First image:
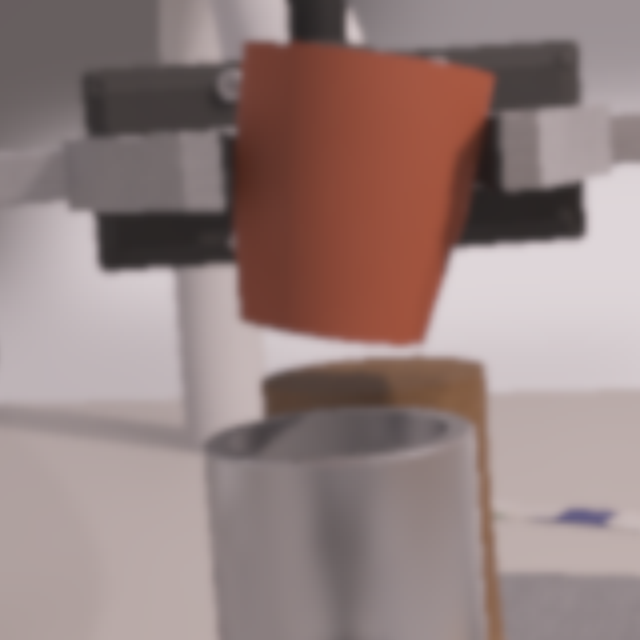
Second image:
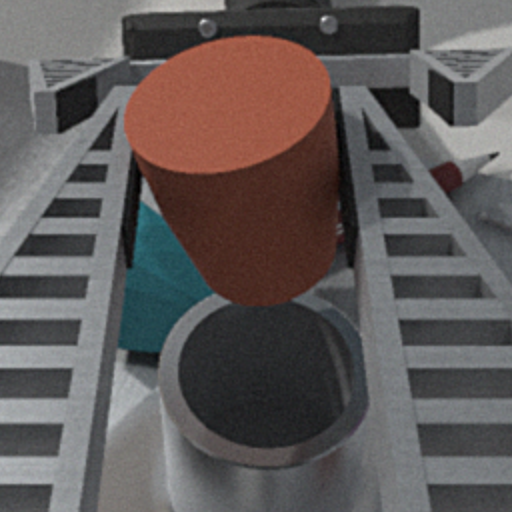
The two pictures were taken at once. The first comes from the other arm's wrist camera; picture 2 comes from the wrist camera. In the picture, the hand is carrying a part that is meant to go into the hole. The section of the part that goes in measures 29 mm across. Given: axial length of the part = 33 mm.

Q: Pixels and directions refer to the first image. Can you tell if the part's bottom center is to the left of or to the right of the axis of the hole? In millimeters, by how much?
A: 0.1 mm right
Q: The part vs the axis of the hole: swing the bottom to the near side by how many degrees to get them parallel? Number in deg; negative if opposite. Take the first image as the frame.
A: -0.4
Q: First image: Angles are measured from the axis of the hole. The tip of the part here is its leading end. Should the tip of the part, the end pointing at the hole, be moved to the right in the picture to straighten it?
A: Yes
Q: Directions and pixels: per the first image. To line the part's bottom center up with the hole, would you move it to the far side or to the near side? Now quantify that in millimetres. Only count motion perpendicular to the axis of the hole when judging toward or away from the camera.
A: 12.3 mm to the far side
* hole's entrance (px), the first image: (338, 432)
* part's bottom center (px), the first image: (331, 329)
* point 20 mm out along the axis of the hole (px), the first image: (328, 284)
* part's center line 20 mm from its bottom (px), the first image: (353, 169)
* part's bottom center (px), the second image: (267, 249)
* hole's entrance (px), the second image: (266, 367)
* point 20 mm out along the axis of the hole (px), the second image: (268, 290)
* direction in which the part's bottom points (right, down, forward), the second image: [0.20, 0.76, 0.62]
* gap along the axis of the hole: 15.5 mm
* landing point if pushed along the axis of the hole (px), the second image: (265, 308)
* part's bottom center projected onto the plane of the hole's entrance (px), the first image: (340, 452)
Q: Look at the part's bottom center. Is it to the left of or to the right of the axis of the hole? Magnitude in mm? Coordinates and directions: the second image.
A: 0.4 mm left
